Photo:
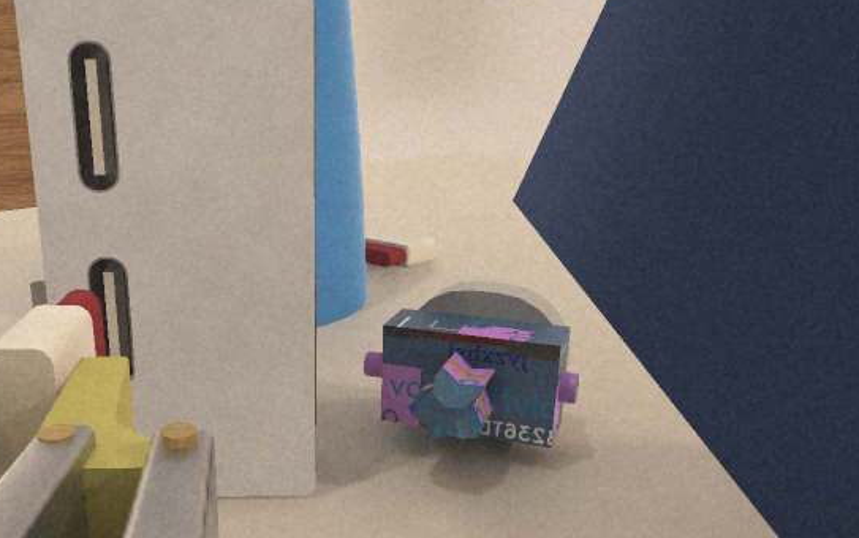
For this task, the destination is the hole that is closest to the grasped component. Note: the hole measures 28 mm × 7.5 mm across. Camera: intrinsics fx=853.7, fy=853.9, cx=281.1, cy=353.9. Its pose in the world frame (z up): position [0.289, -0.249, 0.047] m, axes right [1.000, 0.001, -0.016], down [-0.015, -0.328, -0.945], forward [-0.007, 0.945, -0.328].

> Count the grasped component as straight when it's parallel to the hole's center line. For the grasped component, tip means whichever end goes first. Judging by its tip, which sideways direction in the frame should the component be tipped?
Left
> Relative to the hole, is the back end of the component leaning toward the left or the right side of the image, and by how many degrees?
Toward the left side, 4.2 degrees
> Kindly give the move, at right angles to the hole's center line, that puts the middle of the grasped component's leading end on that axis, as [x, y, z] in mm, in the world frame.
[0.0, 0.0, 0.0]
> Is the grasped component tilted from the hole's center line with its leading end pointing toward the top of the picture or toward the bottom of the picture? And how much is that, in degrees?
2.3° up
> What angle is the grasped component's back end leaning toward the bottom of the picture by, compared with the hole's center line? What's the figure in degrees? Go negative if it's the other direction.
+2.3
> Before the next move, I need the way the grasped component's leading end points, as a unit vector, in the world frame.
[0.07, 1.00, 0.04]
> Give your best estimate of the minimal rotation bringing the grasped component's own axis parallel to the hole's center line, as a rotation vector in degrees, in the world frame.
[-2, 0, 4]
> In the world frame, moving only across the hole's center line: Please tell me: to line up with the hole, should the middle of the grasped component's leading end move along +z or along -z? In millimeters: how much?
0.0 mm
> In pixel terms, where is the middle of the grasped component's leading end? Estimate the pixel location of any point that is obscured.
(88, 359)
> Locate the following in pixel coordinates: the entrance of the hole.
(111, 323)
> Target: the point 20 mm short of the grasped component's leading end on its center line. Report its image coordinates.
(54, 404)
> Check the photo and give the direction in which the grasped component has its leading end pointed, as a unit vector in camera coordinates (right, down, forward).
[0.07, -0.36, 0.93]
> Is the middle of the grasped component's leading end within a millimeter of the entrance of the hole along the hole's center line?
No
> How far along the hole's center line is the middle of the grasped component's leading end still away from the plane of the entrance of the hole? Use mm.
22.9 mm
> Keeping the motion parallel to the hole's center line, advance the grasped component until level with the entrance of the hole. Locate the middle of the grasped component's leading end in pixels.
(111, 323)
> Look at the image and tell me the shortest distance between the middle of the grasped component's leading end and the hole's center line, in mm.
0.0
